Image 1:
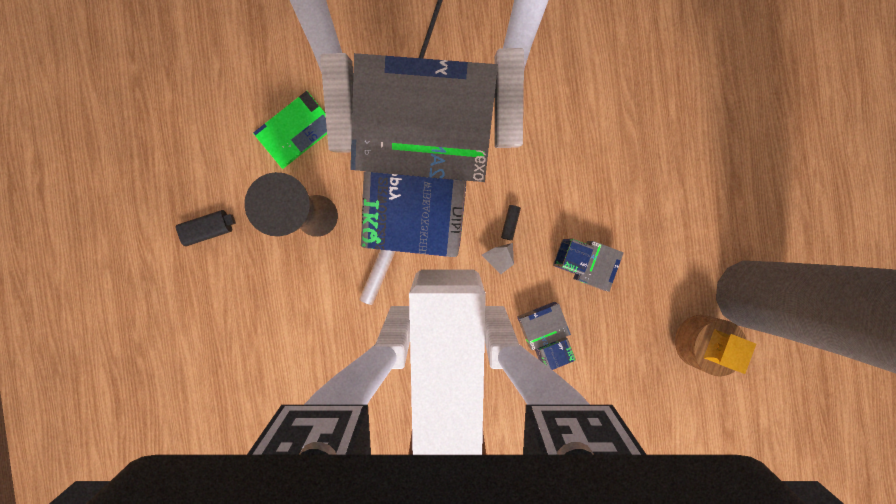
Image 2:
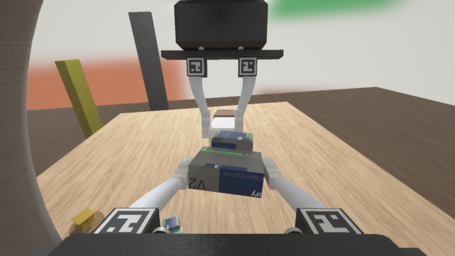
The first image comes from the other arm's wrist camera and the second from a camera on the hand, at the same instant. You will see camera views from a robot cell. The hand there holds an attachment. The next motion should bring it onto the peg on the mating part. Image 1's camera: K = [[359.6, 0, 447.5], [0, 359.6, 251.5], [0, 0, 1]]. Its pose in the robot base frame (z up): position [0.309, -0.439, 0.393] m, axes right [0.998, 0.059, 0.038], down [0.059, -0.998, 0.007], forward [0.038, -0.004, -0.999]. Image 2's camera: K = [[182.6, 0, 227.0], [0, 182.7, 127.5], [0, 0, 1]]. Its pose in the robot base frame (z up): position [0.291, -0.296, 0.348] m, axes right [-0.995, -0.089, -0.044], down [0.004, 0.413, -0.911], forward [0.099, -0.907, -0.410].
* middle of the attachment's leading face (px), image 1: (415, 243)
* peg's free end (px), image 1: (447, 277)
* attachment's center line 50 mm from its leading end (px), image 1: (426, 94)
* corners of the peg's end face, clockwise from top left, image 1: (420, 269), (474, 269), (478, 285), (415, 285)
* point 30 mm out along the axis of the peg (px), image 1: (447, 191)
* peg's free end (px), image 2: (221, 141)
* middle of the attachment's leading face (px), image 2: (233, 148)
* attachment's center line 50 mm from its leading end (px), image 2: (226, 174)
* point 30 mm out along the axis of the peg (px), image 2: (219, 152)
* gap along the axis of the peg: 11.4 mm
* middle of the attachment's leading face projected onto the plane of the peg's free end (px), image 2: (233, 144)
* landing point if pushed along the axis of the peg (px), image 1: (416, 274)
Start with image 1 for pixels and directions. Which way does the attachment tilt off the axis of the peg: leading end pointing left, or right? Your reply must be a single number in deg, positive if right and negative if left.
-5
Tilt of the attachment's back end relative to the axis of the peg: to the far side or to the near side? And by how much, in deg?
near side, 1°
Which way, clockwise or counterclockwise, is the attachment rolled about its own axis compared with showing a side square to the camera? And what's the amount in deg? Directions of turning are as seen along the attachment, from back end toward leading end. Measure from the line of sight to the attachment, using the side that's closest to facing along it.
clockwise, 8°
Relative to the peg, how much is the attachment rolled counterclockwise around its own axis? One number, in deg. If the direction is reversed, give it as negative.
-4
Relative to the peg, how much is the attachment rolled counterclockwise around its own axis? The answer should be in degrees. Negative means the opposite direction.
-4
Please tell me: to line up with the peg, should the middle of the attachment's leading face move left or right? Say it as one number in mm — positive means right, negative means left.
11.2
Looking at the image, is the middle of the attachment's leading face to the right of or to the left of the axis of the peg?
left
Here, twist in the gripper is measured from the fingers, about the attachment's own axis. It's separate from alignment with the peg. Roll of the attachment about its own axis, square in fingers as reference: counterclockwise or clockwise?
clockwise
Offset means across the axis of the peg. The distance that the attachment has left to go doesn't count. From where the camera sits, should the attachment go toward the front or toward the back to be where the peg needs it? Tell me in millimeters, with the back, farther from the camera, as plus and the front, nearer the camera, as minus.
-3.9 mm
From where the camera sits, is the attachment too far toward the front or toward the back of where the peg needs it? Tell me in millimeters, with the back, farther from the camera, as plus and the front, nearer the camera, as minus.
+3.9 mm
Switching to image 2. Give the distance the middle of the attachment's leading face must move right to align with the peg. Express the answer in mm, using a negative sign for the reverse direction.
-11.6
